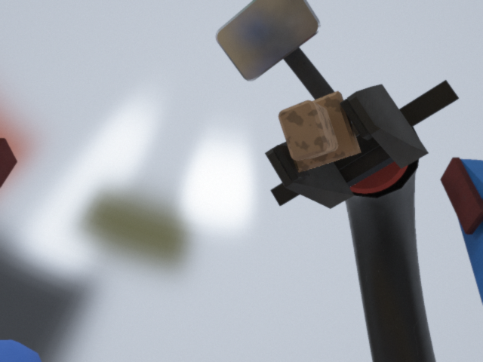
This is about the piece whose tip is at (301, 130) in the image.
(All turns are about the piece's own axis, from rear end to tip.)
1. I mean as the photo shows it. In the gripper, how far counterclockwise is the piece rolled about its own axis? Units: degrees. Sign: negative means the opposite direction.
-14
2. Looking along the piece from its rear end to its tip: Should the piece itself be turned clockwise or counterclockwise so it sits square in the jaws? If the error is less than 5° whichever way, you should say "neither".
clockwise
